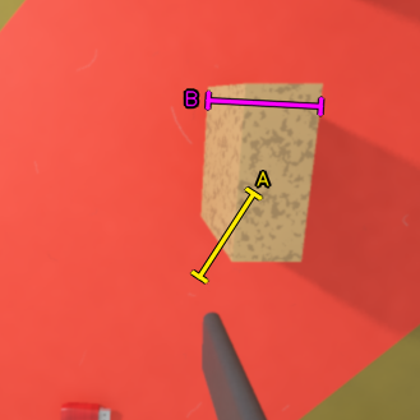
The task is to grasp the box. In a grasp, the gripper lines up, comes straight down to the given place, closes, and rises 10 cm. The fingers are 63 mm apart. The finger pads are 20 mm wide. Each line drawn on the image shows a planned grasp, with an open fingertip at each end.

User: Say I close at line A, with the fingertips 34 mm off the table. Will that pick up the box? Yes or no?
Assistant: No
